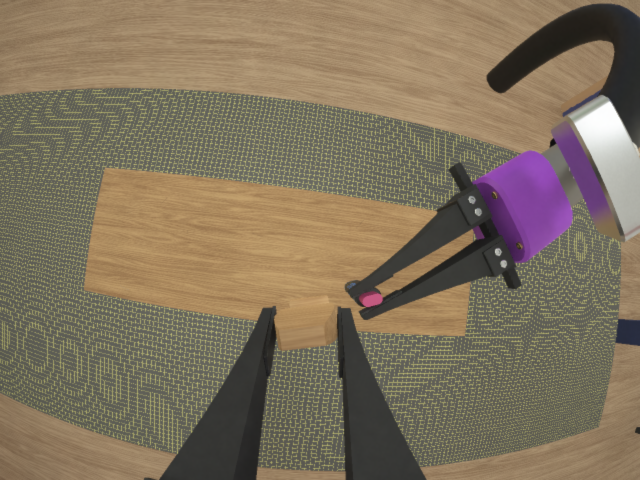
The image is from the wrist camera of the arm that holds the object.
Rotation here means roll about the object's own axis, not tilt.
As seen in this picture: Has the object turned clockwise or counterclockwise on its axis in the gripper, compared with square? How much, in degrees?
7.9° counterclockwise
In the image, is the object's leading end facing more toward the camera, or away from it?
away
